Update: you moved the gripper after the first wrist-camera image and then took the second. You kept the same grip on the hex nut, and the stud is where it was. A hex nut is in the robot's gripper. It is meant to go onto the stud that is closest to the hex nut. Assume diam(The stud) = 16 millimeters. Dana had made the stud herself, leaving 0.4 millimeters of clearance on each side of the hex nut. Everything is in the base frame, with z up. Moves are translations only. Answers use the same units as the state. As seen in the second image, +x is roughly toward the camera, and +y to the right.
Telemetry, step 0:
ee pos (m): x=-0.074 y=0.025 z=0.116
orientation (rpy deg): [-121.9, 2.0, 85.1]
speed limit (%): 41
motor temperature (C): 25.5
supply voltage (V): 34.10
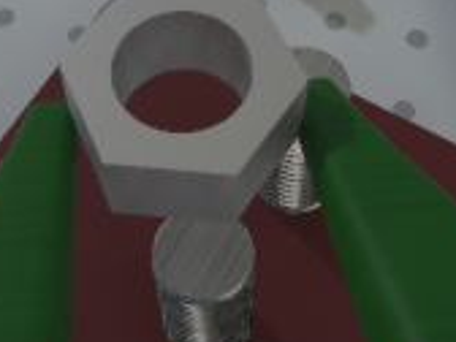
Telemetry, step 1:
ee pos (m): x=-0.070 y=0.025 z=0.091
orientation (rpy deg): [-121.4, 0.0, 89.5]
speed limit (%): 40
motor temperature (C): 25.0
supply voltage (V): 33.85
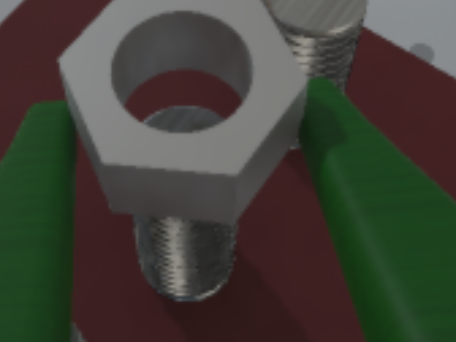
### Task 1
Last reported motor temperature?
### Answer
25.0 C

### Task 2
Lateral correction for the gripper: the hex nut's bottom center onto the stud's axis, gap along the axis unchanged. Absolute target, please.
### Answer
x=-0.069 y=0.025 z=0.091
